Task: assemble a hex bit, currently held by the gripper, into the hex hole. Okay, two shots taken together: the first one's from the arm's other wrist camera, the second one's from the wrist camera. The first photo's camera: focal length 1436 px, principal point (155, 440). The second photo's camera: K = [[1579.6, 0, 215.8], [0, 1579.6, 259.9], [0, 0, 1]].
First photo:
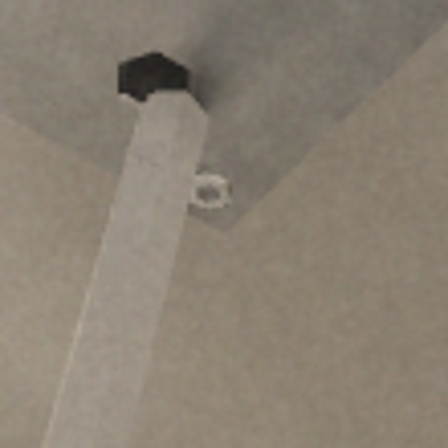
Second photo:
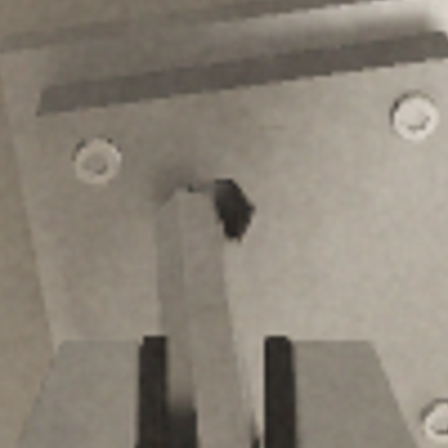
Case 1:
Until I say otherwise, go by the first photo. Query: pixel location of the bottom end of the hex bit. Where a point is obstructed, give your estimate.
(174, 114)

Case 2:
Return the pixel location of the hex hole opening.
(155, 84)

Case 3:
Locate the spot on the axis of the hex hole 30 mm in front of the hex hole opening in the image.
(101, 324)

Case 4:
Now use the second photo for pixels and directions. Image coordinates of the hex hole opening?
(216, 213)

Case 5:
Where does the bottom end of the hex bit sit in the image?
(188, 219)

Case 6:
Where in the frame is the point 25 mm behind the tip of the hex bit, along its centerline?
(198, 307)

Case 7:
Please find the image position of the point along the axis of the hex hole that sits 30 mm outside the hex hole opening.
(225, 334)

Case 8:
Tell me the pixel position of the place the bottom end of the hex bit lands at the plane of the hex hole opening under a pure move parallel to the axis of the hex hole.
(188, 213)

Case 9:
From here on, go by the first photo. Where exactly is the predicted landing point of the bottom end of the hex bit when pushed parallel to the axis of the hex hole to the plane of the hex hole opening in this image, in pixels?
(177, 101)

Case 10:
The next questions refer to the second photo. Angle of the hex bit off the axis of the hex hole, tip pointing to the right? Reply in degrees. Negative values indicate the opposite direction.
-1

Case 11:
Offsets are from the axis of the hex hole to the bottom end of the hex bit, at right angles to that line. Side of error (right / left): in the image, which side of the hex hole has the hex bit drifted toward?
Left

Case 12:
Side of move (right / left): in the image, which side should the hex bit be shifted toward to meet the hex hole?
Right

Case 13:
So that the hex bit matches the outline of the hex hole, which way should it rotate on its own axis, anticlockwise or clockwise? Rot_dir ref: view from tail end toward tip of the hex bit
anticlockwise

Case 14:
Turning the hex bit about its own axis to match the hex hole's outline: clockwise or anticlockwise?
anticlockwise

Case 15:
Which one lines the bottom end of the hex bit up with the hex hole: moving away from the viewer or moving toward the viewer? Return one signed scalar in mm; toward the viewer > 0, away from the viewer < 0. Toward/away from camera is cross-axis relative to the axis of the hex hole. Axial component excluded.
-0.1

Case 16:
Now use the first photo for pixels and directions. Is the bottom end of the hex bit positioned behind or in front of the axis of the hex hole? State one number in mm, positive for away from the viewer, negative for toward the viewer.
1.4

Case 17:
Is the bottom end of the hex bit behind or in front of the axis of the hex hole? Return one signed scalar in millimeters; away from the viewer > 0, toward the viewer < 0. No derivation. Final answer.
1.4

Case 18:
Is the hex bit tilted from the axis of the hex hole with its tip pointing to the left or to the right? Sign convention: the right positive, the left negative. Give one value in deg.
2
